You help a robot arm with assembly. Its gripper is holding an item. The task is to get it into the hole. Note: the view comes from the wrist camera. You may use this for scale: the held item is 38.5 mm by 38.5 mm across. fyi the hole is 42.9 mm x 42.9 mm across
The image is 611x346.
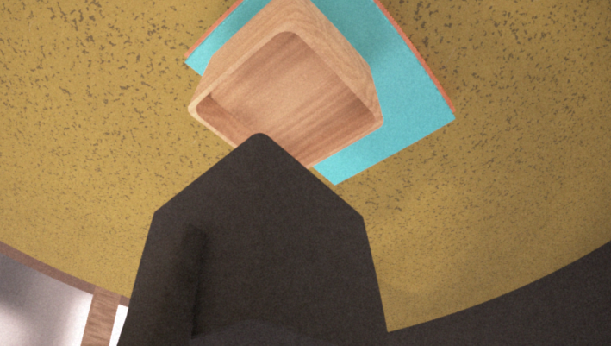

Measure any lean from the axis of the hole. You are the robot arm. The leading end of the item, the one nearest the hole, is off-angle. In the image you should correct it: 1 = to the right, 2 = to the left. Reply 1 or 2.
1
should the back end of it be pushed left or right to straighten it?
left
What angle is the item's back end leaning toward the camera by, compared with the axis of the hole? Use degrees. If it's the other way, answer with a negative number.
+6
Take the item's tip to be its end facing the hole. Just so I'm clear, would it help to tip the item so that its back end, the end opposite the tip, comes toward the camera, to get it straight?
No
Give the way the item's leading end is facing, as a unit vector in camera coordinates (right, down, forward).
[0.03, -0.61, 0.79]
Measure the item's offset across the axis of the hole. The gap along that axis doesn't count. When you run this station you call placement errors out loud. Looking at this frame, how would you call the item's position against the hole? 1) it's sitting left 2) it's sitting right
1
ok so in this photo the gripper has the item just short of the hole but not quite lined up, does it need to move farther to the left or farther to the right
farther to the right
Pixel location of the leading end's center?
(258, 219)
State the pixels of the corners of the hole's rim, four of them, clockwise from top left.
(190, 110), (287, 24), (380, 122), (282, 179)
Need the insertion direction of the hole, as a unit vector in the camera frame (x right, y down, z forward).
[0.13, -0.68, 0.72]
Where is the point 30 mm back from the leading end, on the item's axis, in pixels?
(255, 336)
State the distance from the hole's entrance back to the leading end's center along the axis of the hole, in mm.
36.3 mm
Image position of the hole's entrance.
(284, 115)
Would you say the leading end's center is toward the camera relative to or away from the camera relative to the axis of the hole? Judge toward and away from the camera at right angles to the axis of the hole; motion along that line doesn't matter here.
away
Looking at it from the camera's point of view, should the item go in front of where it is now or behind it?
front
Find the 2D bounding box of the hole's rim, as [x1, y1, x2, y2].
[190, 24, 380, 179]
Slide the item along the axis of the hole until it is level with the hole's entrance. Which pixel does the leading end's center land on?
(272, 122)
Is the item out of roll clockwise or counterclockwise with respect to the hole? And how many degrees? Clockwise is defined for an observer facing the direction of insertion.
clockwise, 1 degree
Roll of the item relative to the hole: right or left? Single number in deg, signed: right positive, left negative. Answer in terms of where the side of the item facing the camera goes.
+1
